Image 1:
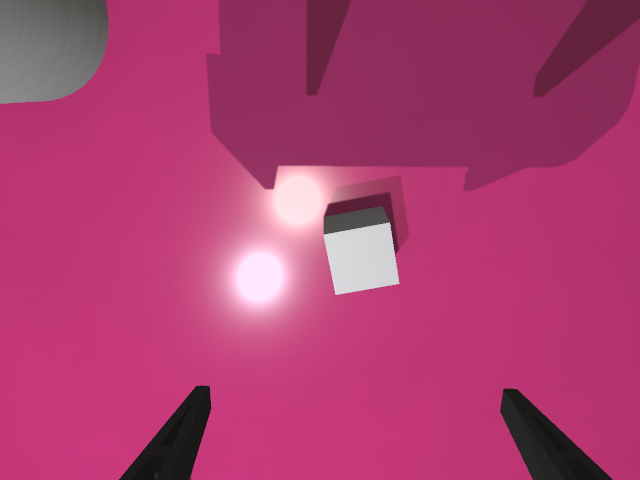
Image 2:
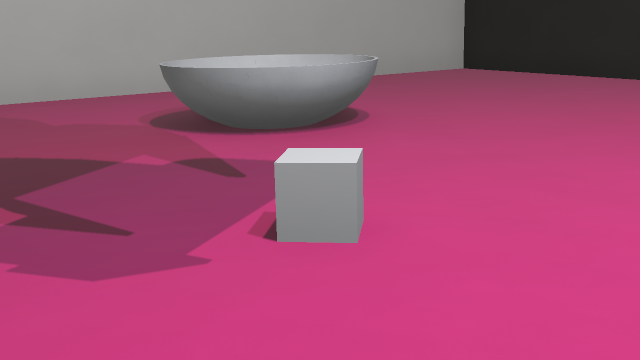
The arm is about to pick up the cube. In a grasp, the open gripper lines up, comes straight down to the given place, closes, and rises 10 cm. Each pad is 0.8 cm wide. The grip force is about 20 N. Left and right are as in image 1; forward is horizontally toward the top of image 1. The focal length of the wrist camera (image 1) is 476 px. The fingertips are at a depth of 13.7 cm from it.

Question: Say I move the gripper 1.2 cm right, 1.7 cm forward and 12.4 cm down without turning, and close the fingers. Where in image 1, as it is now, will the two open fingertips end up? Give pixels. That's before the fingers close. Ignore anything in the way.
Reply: (284, 222) and (444, 223)

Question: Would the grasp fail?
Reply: No
